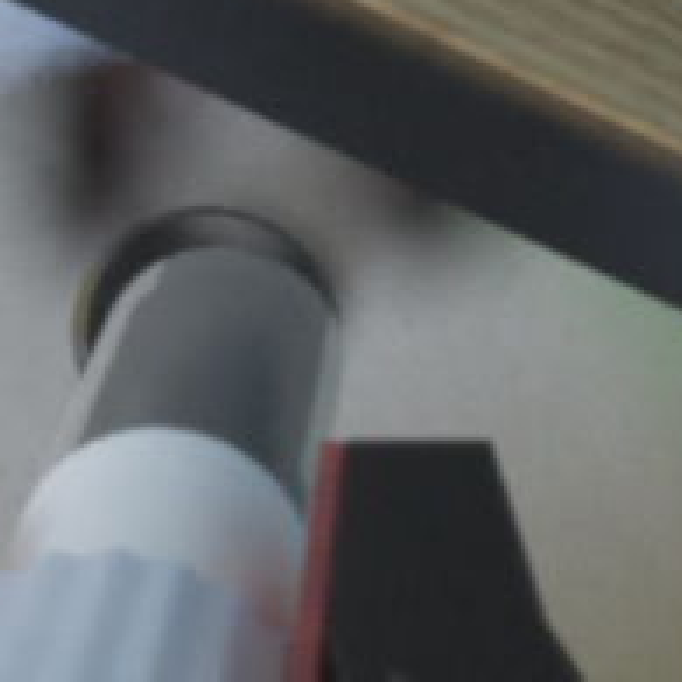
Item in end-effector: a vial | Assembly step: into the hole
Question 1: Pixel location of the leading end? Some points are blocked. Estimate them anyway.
(224,355)
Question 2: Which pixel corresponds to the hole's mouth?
(207,336)
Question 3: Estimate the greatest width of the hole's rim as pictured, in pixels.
246 px
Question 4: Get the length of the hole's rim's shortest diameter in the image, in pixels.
233 px
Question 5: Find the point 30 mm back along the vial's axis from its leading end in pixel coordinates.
(148,612)
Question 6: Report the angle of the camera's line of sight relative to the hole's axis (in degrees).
22 degrees
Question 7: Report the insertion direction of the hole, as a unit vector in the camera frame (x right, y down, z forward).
[0.00, -0.16, 0.99]
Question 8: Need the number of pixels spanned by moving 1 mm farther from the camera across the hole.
15.0
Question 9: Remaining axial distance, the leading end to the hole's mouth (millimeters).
2.9 mm
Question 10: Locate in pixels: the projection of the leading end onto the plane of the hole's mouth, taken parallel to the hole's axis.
(229,337)
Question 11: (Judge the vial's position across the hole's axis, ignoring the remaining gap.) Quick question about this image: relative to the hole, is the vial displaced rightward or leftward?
It's displaced rightward.
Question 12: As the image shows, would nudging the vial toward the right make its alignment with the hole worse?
Yes
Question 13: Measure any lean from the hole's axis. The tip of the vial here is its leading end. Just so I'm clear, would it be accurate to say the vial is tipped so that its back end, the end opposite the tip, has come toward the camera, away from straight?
No
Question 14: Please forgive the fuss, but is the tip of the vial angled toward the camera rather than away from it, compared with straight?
Yes
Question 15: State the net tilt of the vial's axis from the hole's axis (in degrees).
3 degrees
